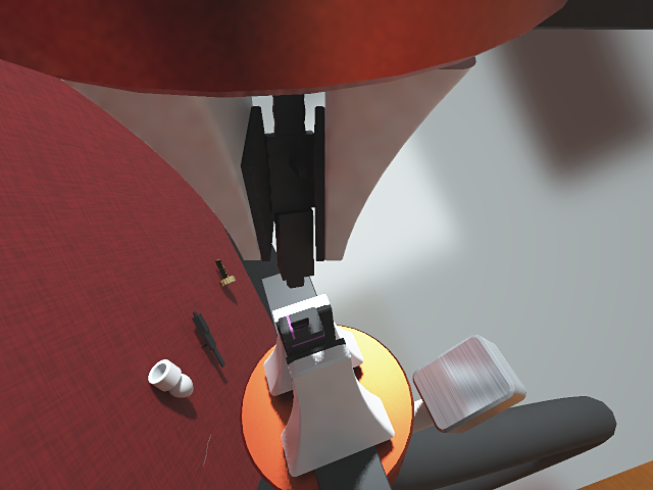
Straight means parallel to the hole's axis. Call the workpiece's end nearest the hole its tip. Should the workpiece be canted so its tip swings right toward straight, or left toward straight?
Right
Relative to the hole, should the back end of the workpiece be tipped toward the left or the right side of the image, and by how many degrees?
Toward the left side, 10 degrees
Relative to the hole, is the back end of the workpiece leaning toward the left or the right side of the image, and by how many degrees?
Toward the right side, 10 degrees
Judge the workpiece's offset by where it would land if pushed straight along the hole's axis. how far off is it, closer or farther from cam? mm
farther, 2.6 mm
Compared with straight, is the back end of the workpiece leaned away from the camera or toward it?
Away from the camera
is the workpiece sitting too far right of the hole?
yes
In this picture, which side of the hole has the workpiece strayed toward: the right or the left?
It has strayed toward the right.
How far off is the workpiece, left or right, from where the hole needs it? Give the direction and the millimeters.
1.6 mm right
